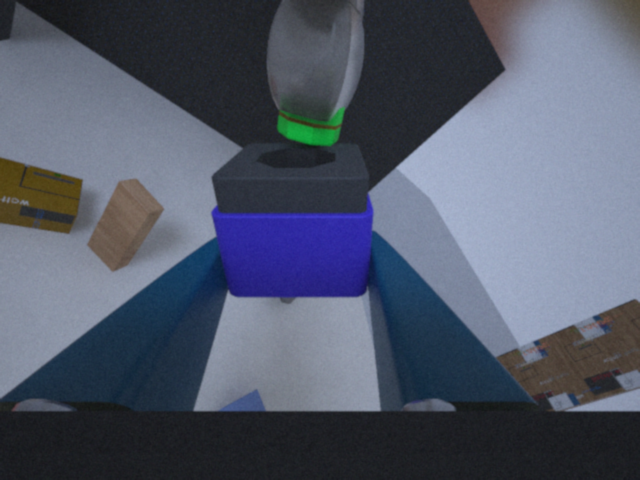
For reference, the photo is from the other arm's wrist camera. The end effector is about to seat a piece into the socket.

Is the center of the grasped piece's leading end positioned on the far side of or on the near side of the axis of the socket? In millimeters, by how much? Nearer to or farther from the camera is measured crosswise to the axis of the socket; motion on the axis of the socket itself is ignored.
Far side, 15.5 mm
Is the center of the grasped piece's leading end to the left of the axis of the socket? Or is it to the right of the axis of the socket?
Right
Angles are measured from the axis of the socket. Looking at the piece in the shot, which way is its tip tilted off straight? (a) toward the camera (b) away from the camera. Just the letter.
b
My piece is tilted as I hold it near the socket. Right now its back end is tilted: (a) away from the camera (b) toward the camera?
b
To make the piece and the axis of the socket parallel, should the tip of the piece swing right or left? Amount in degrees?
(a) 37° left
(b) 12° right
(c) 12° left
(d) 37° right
b
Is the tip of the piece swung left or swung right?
It's swung left.
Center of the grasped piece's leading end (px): (307, 136)
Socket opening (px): (297, 156)
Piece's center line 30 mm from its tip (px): (328, 7)
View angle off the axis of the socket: 76°
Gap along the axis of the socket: 1.8 mm
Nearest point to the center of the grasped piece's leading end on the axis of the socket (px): (296, 149)
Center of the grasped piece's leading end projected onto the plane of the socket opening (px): (308, 143)
